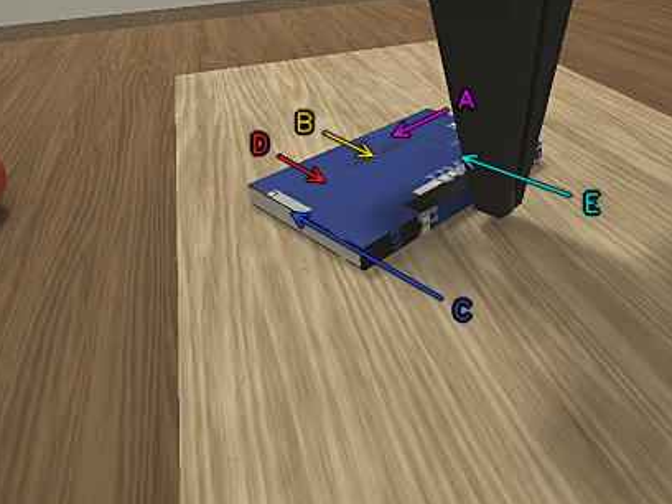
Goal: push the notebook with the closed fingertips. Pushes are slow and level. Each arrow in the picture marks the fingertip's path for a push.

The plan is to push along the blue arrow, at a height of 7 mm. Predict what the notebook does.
It slides, and turns clockwise by about 30° (seen from above).
